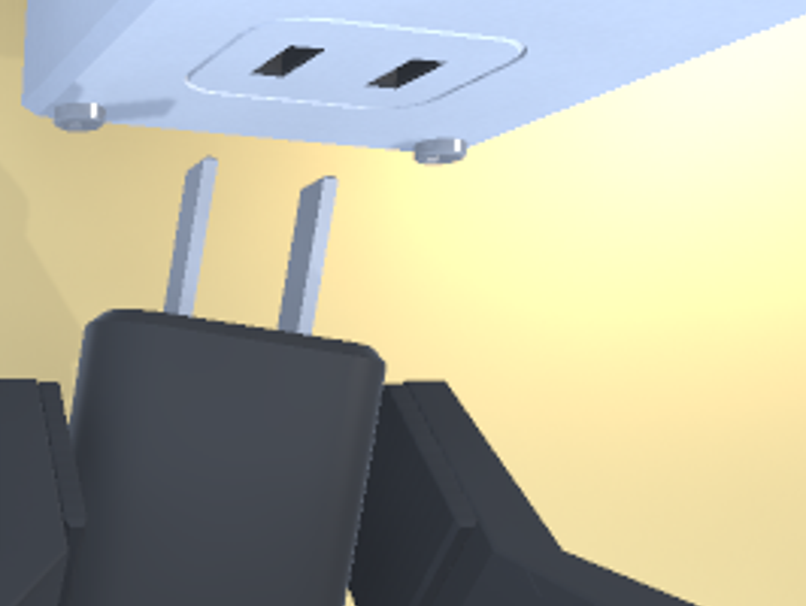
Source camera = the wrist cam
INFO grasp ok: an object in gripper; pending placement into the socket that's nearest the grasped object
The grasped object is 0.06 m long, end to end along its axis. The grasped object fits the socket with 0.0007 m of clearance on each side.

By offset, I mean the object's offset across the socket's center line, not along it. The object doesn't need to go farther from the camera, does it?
No, it doesn't.

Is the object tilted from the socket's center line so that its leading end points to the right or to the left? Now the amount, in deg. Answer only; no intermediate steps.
Right, 6°

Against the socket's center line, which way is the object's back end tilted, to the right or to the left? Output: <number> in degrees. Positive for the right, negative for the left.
-6

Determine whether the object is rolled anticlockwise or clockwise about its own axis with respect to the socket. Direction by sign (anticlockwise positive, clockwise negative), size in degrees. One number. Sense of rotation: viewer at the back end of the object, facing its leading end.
7

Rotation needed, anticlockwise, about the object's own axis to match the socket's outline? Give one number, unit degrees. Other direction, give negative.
-7

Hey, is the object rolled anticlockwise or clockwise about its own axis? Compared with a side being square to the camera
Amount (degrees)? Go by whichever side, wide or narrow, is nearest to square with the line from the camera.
Clockwise, 18°
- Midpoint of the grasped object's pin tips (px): [261, 171]
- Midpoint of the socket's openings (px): [346, 68]
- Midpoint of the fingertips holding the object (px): [199, 457]

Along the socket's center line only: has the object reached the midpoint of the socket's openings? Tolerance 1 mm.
No
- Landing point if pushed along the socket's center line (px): [266, 86]
